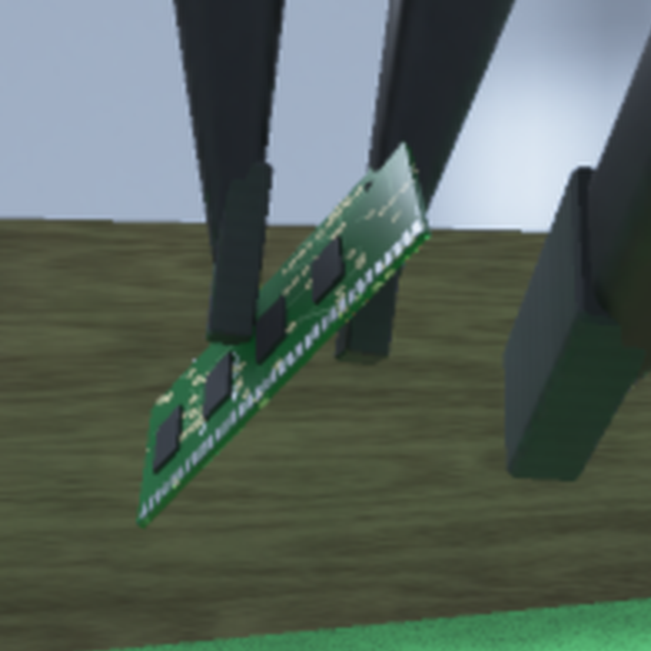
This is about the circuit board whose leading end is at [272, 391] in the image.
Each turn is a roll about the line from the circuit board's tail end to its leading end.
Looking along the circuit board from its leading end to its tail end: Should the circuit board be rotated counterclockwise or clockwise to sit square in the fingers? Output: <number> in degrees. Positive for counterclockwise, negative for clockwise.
32
